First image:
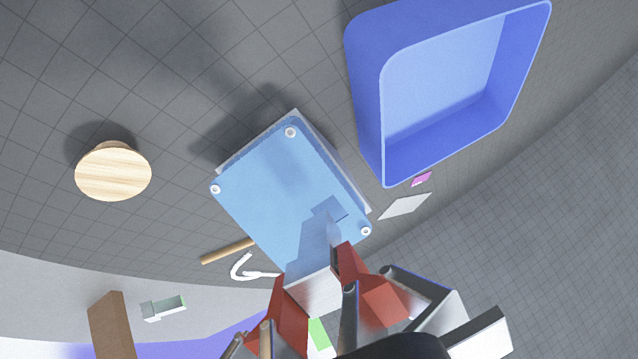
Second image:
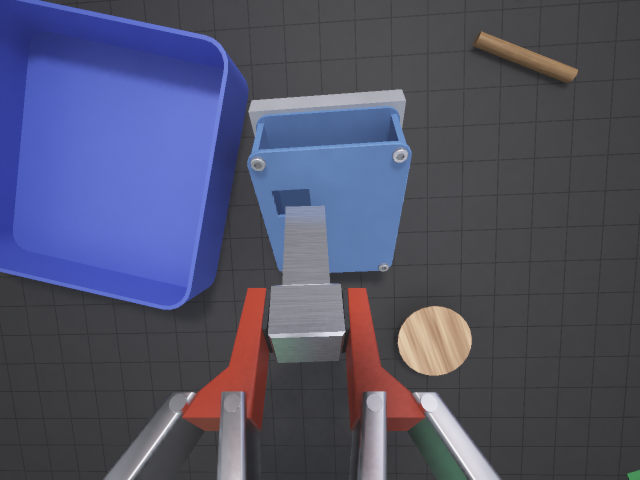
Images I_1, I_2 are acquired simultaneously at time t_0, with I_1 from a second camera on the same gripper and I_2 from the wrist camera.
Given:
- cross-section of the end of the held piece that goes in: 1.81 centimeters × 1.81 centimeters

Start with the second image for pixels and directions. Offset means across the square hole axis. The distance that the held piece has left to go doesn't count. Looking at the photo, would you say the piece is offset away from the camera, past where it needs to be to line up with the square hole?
No

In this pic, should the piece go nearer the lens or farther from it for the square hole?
Farther

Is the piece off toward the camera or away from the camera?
toward the camera

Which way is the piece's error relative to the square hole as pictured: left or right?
Right

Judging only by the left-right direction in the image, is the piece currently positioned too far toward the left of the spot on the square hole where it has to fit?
No

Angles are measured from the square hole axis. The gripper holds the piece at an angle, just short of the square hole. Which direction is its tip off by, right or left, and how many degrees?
Left, 2.1 degrees

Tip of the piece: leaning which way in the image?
Left

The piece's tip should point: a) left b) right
b

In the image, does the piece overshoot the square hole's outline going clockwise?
Yes.

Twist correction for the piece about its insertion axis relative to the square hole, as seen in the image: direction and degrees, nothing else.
counterclockwise 4.2°
